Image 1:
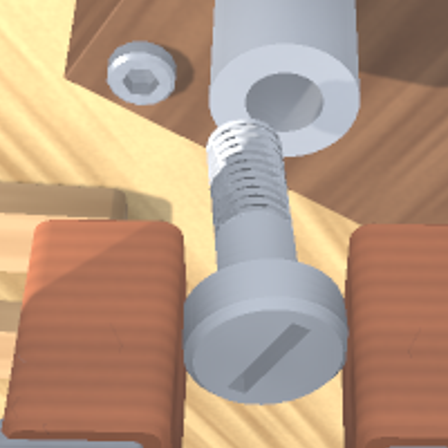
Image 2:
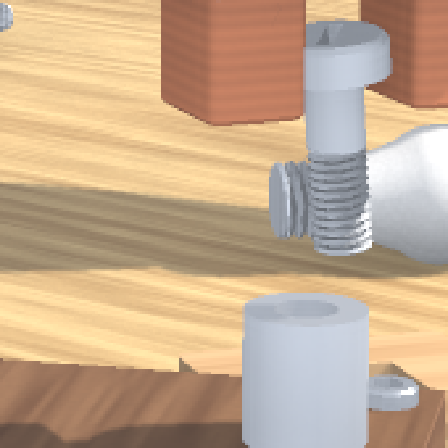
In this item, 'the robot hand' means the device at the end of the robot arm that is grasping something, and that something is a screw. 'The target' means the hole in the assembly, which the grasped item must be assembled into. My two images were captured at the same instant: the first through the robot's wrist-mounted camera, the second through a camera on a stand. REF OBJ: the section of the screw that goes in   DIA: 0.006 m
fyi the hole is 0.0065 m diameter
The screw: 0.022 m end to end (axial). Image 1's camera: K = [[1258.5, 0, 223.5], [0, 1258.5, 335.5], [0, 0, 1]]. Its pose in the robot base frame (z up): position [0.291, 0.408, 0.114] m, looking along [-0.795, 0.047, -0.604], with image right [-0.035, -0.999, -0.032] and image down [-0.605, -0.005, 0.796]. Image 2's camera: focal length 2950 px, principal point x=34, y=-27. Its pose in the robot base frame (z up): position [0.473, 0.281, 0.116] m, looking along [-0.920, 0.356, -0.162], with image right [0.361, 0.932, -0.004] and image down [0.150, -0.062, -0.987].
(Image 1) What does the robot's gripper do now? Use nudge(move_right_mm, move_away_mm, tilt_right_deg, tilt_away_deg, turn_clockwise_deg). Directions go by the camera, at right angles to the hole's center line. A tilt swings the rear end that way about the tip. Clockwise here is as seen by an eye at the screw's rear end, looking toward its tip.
nudge(3.2, 1.4, -6, 3, 0)
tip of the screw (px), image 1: x=243, y=145
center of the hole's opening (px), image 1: x=284, y=103
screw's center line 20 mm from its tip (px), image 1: x=266, y=341
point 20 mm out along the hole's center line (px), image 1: x=283, y=291
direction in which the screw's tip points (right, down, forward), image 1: [-0.07, -0.77, 0.64]
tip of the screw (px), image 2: x=342, y=246
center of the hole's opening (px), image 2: x=306, y=308
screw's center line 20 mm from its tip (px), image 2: x=330, y=50
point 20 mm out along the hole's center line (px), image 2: x=308, y=110
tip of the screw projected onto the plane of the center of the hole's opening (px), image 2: x=341, y=309
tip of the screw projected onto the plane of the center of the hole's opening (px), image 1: x=245, y=90
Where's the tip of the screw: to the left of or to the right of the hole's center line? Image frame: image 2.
right
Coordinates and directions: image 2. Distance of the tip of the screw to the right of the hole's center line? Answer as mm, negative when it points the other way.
3.5
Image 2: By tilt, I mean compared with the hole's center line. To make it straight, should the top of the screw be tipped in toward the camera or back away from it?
It should be tipped 4.8 degrees back away from the camera.
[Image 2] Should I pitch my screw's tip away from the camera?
No.
